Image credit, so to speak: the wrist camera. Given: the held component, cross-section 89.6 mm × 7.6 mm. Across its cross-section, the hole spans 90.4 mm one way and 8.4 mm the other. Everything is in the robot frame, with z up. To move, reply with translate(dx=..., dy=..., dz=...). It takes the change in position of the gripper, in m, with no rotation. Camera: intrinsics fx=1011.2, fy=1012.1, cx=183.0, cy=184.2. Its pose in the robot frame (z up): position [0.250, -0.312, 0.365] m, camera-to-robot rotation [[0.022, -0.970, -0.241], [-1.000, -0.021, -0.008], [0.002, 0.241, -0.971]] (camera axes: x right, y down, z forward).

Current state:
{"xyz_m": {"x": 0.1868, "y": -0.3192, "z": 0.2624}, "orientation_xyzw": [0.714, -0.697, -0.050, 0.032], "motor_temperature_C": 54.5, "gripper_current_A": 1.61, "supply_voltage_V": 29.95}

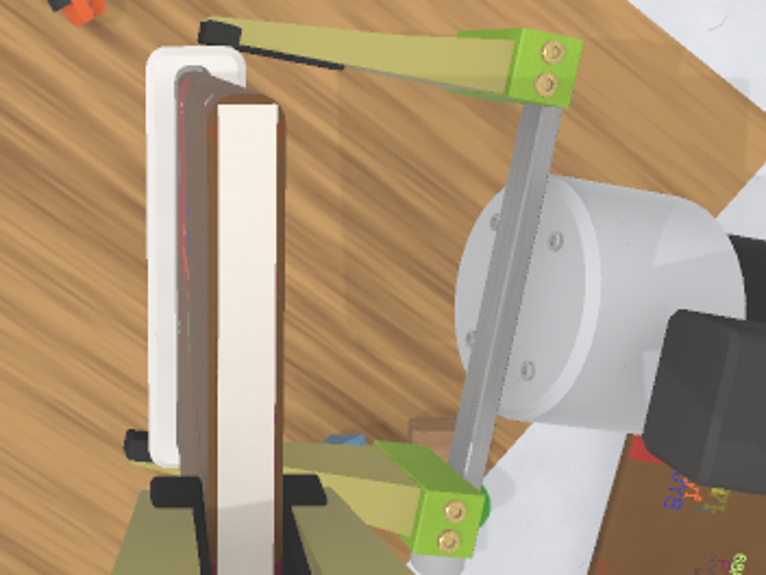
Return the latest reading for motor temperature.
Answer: 54.5 C
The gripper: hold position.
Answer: translate(dx=0.0000, dy=0.0000, dz=0.0000)
